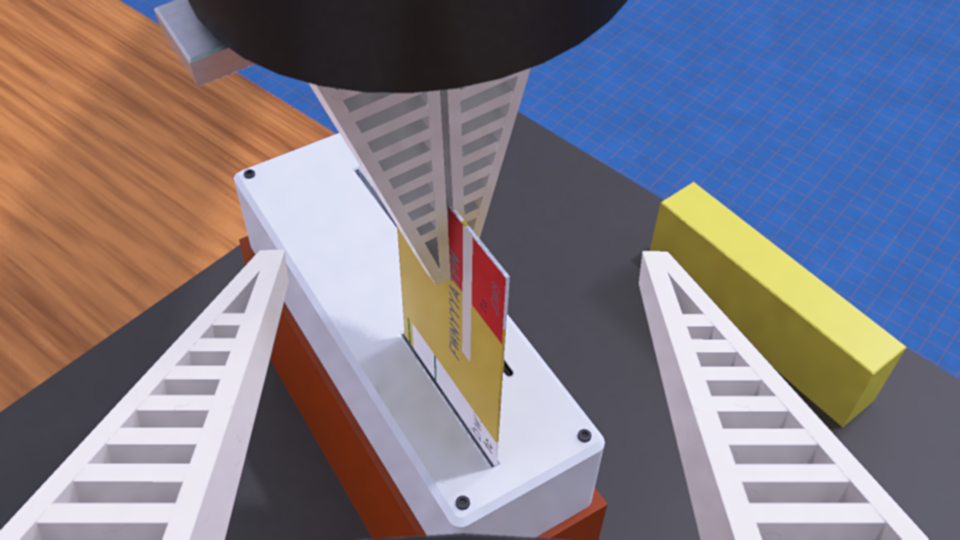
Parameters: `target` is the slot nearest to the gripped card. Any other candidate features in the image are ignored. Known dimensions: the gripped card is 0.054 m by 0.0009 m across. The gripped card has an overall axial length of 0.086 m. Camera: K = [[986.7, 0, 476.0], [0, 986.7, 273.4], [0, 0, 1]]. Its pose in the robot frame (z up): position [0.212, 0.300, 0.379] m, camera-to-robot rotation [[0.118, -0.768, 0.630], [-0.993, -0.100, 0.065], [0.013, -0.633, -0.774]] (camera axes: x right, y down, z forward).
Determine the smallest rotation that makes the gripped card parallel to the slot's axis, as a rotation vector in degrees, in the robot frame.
[0, 0, 0]
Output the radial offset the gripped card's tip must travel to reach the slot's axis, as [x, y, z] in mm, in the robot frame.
[1.1, 0.7, 0.0]
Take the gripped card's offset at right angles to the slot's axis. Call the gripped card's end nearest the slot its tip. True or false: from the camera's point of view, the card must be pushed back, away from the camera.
True
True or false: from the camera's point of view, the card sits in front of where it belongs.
True
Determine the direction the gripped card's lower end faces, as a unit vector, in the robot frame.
[0.00, 0.00, -1.00]
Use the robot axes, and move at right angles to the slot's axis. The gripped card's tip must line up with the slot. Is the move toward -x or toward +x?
+x
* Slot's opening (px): [446, 395]
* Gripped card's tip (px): [448, 396]
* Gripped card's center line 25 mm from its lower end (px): [447, 349]
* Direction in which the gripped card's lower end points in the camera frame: [-0.02, 0.63, 0.77]
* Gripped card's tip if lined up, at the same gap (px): [446, 393]
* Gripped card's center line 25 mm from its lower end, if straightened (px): [447, 349]
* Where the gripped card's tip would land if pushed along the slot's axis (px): [448, 398]
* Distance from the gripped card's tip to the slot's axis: 0.13 cm
